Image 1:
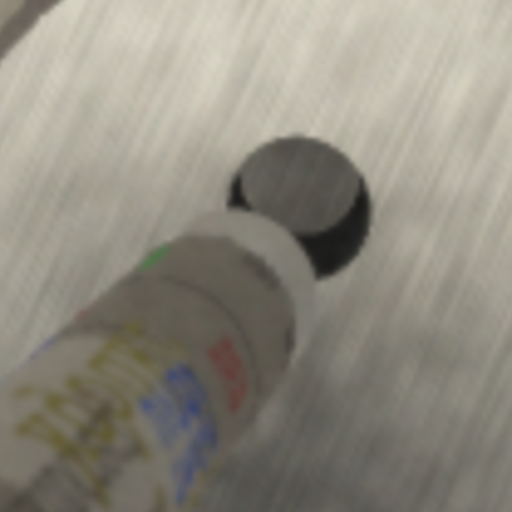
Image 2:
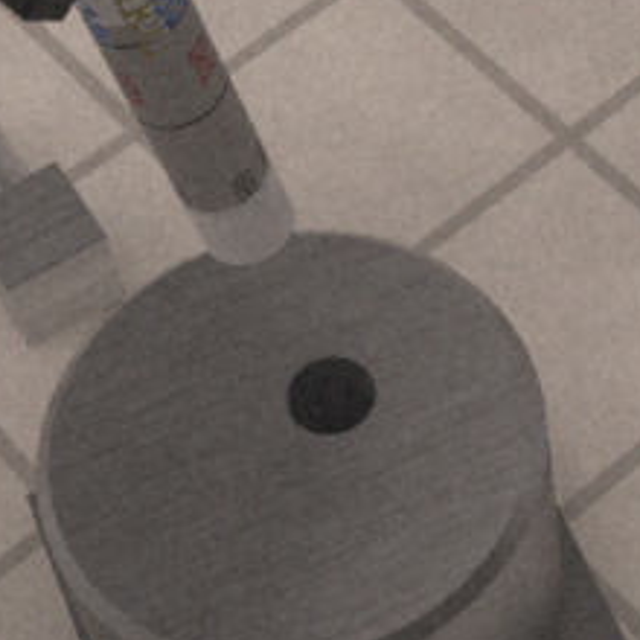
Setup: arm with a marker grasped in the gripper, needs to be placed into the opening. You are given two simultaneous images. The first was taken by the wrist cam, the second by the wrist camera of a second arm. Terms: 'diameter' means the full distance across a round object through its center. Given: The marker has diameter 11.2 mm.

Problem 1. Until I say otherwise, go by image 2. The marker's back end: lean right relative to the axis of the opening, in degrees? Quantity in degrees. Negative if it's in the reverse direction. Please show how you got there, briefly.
Leading end at [251, 230]
30 mm back along its center line: [170, 72]
If it were straight, that would be at [212, 75]
The difference has a component of 40.4 px left
At about 9.31 px/mm, that's 40.4 / 9.31 = 4.3 mm
Its back end leans asin(4.3 / 30) = 8° that way, so its leading end points right
Final answer: -8
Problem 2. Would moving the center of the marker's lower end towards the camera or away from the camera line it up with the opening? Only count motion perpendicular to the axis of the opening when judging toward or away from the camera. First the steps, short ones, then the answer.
Leading end at [251, 230], opening at [331, 395]
Gap along the axis ≈ 37.3 mm
Pushed straight in, it lands at [292, 392]
Its miss has a component of 12.3 px away from the camera
Scale that way ≈ 6.67 px/mm
Offset = 12.3 / 6.67 = 1.8 mm
Final answer: towards
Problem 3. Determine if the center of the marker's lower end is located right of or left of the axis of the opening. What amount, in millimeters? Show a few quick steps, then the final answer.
Leading end at [251, 230], opening at [331, 395]
Gap along the axis ≈ 37.3 mm
Pushed straight in, it lands at [292, 392]
Its miss has a component of 36.5 px left
Scale that way ≈ 7.82 px/mm
Offset = 36.5 / 7.82 = 4.7 mm
Final answer: 4.7 mm left
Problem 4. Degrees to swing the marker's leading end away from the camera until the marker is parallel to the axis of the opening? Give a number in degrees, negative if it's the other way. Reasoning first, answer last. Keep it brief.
Leading end at [251, 230]
30 mm back along its center line: [170, 72]
If it were straight, that would be at [212, 75]
The difference has a component of 15.2 px away from the camera
At about 7.22 px/mm, that's 15.2 / 7.22 = 2.1 mm
Its back end leans asin(2.1 / 30) = 4° that way, so its leading end points towards the camera
Final answer: +4
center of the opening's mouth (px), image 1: [299, 208]
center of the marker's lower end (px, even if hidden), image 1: [237, 290]
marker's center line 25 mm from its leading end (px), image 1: [167, 368]
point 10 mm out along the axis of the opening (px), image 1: [299, 218]
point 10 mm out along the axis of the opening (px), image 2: [321, 355]
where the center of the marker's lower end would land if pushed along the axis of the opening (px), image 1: [248, 241]
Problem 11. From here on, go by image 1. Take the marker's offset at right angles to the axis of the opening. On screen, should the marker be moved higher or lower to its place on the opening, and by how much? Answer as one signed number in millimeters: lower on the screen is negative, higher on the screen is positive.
+2.7 mm
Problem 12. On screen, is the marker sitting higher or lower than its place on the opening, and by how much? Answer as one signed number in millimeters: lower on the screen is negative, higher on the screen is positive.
-2.7 mm
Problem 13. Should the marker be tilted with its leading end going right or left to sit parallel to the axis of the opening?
left
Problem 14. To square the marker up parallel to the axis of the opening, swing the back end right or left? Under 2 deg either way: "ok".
right
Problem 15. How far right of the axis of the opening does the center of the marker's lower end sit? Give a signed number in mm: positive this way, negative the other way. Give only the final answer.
-4.2
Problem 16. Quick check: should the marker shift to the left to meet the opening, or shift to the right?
It should shift to the right.
